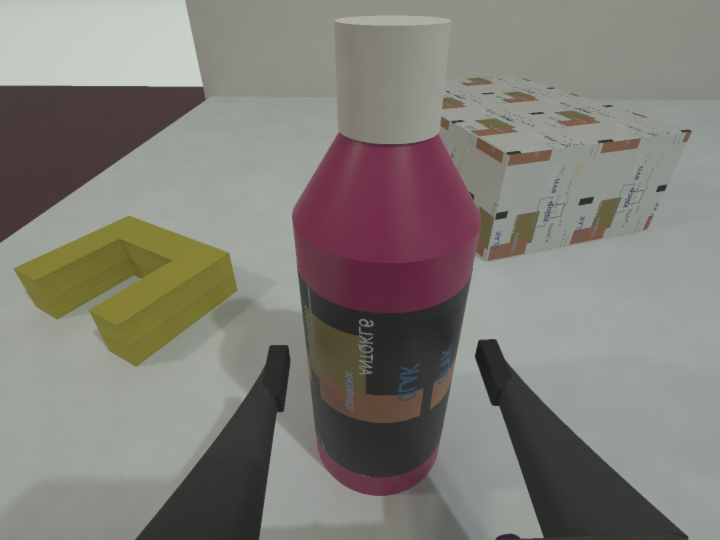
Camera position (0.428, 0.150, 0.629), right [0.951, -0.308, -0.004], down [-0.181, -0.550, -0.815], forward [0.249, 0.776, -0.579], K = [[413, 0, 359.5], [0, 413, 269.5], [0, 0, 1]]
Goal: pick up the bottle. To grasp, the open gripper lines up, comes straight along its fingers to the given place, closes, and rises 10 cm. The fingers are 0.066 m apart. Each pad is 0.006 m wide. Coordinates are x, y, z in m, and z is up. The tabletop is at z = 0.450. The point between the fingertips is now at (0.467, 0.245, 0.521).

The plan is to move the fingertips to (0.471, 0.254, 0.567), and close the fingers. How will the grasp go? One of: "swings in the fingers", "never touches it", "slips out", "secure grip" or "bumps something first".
secure grip

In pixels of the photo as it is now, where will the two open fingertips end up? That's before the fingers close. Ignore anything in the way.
(281, 225) and (495, 221)

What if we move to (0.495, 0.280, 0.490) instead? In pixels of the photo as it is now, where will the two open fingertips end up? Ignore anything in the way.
(342, 334) and (479, 330)

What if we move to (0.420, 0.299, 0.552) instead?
(132, 224) and (307, 220)

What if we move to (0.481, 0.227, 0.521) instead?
(343, 382) and (543, 376)

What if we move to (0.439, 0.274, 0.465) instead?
(231, 407) and (372, 403)
